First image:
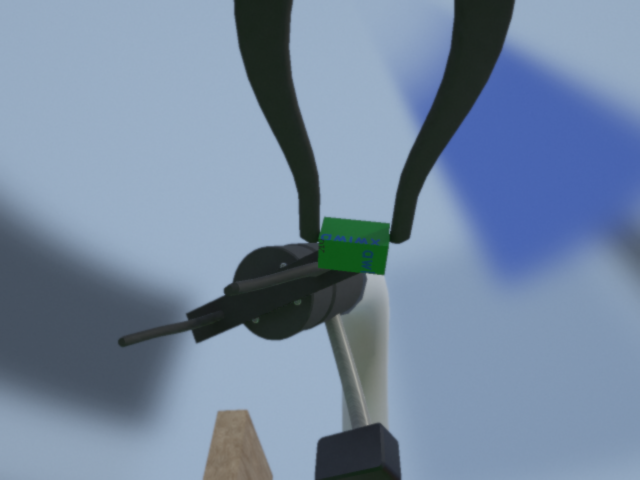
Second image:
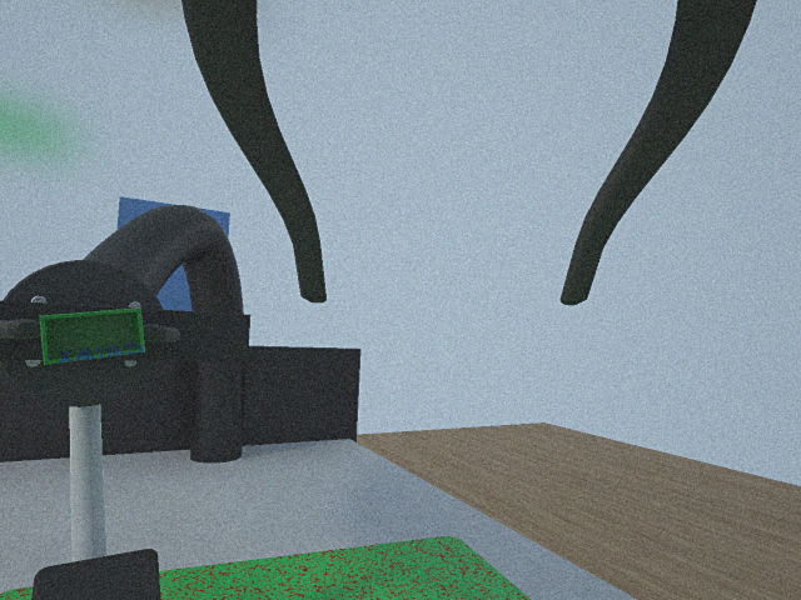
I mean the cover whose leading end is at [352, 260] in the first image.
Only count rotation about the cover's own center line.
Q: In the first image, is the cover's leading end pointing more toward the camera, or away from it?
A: away

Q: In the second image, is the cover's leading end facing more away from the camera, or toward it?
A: toward

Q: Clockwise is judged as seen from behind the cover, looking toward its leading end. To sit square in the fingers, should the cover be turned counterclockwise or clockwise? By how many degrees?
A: counterclockwise, 9°
